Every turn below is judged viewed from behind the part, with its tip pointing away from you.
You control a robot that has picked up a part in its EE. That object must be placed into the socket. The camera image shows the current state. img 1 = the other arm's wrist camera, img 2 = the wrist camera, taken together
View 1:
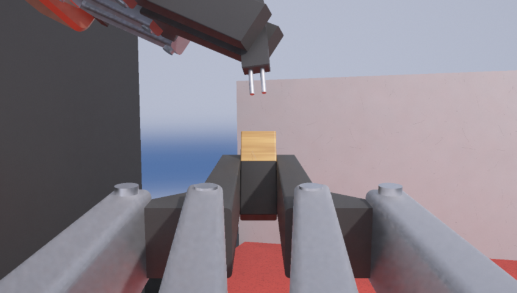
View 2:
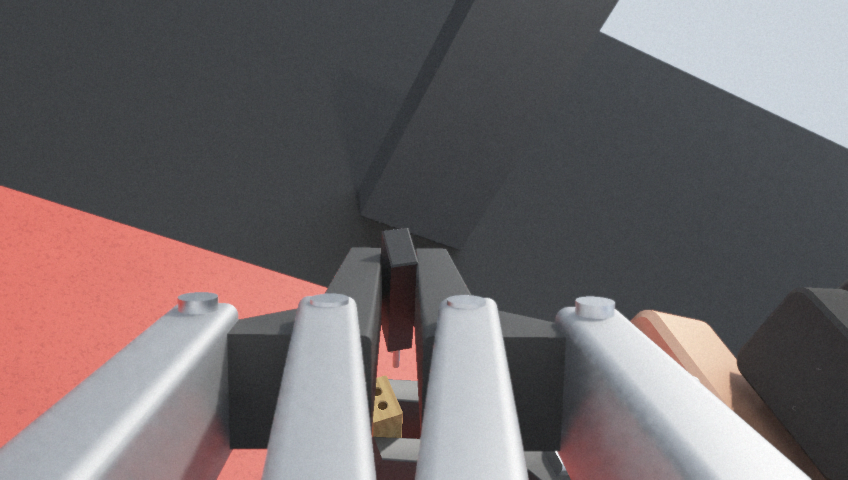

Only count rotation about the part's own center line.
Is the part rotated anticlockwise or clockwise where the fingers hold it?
anticlockwise
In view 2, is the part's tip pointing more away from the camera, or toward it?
away
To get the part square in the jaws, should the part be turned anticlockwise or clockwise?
clockwise
